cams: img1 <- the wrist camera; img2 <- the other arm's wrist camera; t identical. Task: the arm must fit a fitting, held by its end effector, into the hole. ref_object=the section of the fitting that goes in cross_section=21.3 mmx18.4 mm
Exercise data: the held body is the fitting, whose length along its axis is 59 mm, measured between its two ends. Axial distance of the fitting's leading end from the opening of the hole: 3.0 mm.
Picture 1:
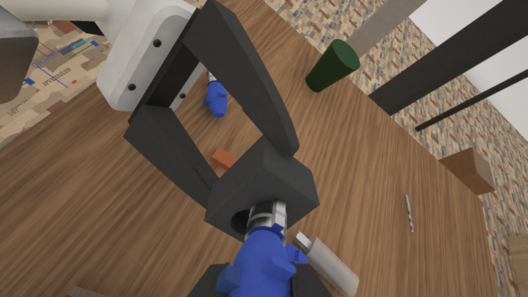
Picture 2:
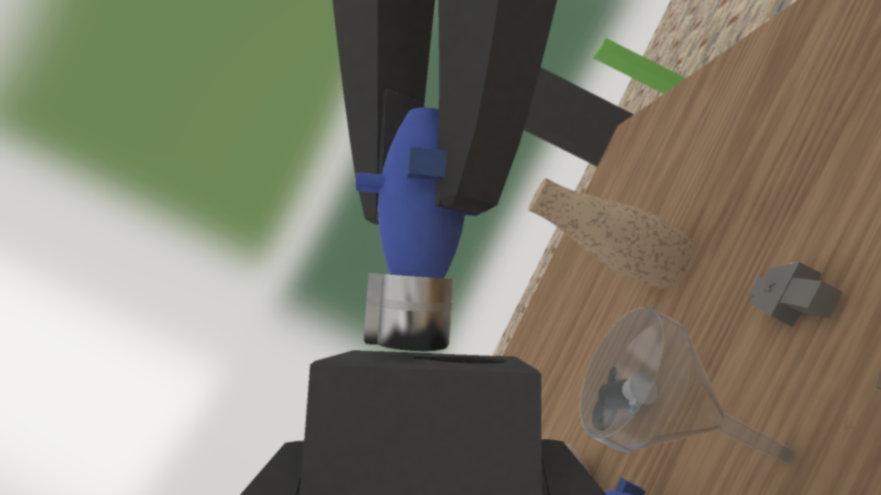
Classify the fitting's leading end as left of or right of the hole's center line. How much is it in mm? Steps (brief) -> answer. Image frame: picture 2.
Tip at (412,344), hole at (466,359)
Gap along the axis ≈ 3.0 mm
Pushed straight in, it lands at (412,357)
Its miss has a component of 54.7 px left
Scale that way ≈ 4.05 px/mm
Offset = 54.7 / 4.05 = 13.5 mm
=> 13.5 mm left
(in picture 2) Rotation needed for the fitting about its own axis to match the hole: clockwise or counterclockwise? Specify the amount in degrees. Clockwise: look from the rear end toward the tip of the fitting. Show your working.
Across its tip, its midline runs from (371,343) to (452,346)
Matched to the hole, that would run from (372,341) to (452,347)
So it's rolled about 10° counterclockwise
=> 10 deg clockwise
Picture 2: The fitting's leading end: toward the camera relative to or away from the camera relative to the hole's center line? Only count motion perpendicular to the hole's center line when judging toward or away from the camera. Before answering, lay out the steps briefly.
Picture 2: tip at (412,344), hole at (466,359)
Picture 1: tip at (268,214), hole at (249,223)
Let g be the gap along the axis, d the offset away from picture 2's camera, and s the offset to the right in picture 2
s ≈ -13.5 mm
In picture 2 it looks 3.1 mm out along the axis: 1.0 g + 0.08 d = 3.1
In picture 1 it looks 9.2 mm across the axis (right is positive): 0.81 d - 0.58 s = 9.2
Solving: g = 3.0 mm, d = 1.7 mm
=> away
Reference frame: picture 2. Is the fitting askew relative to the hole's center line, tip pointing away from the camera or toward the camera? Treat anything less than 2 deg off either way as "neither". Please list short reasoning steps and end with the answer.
If it were straight, the fitting would be seen about 87° from end-on
It's seen about 81° from end-on
Its rear end leans 87 - 81 = 6° toward the camera, so its tip points away from the camera
=> away
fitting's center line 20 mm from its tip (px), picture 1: (264,246)
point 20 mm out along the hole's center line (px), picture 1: (247,256)
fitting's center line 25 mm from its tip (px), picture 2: (419,245)
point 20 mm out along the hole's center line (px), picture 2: (468,278)
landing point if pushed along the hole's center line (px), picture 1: (268,210)
